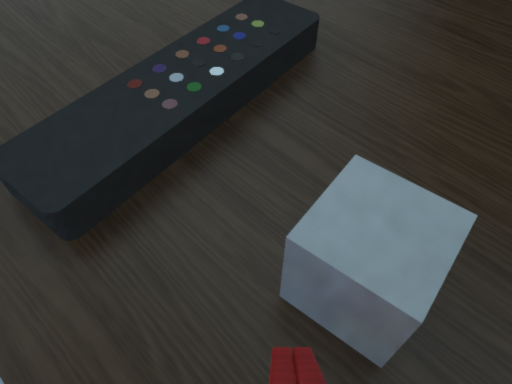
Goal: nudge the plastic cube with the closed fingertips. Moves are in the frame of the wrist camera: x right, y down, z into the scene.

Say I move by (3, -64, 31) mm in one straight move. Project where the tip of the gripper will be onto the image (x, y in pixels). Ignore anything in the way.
(291, 159)

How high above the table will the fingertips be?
31 mm

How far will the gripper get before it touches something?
About 19 mm

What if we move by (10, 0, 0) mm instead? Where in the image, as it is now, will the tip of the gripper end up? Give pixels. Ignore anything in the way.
(326, 375)
